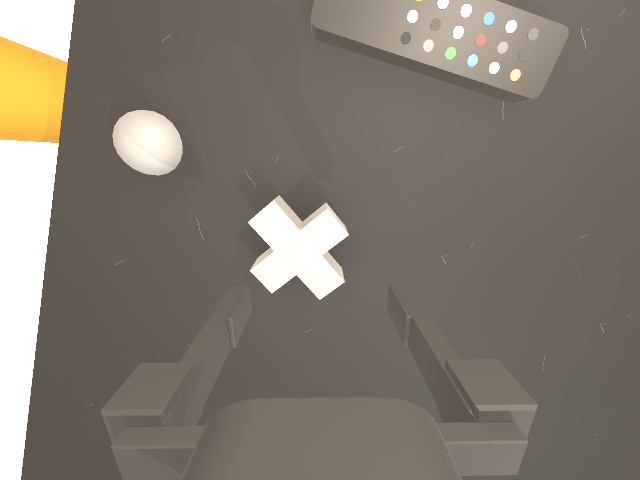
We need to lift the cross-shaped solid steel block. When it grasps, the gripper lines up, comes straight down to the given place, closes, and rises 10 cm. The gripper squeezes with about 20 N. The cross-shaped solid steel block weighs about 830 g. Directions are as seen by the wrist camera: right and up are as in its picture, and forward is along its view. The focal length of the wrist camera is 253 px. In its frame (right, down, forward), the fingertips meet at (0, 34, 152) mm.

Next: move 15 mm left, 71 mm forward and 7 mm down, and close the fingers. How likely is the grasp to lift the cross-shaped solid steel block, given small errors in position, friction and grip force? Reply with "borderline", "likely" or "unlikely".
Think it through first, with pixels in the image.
Open fingertips: (255, 286) and (348, 285)
Their height above the table: 16 mm
Way in: clear.
The fingers overlap it by 13 mm from their tips.
They meet a corner or a slope.
That's too steep for friction to hold.
Answer: unlikely
